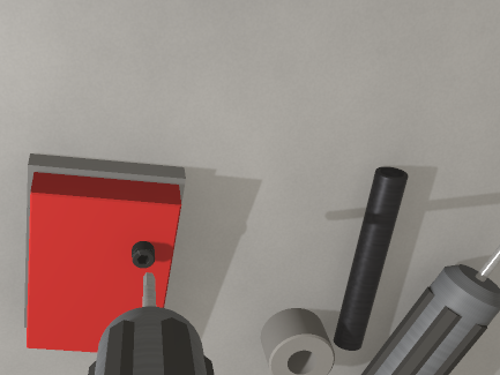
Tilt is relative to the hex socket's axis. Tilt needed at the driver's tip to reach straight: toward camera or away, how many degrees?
Toward, 19°
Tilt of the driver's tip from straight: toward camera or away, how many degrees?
Away, 19°
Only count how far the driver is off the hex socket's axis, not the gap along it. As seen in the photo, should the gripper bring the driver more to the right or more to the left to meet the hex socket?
It should bring it more to the left.
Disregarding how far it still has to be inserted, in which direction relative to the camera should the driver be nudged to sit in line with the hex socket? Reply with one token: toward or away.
away
